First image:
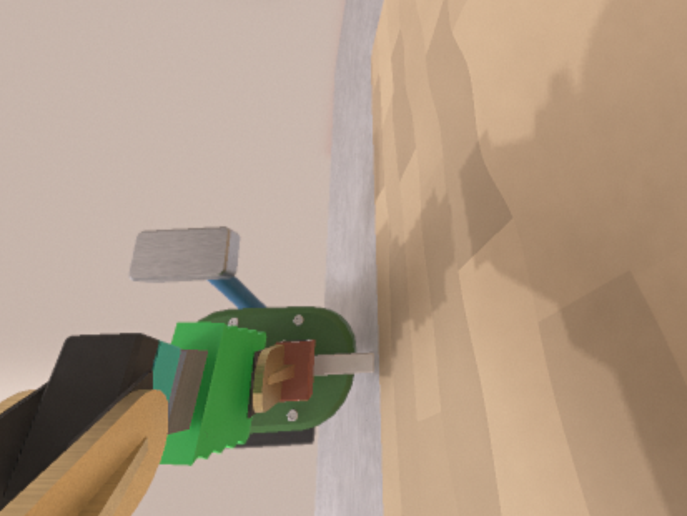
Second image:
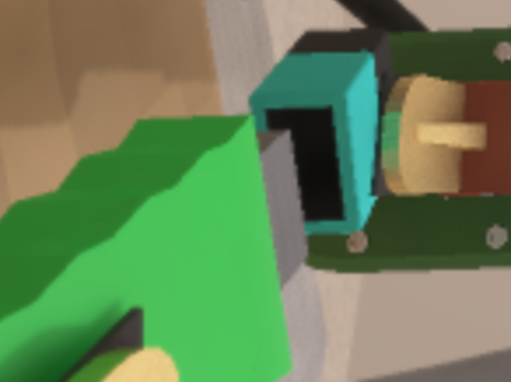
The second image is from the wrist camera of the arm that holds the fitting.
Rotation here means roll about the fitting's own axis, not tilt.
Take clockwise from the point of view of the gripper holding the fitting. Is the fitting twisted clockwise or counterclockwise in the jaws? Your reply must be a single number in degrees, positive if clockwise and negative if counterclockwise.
-4
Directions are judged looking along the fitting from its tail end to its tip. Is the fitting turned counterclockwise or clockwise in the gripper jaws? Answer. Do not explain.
Counterclockwise
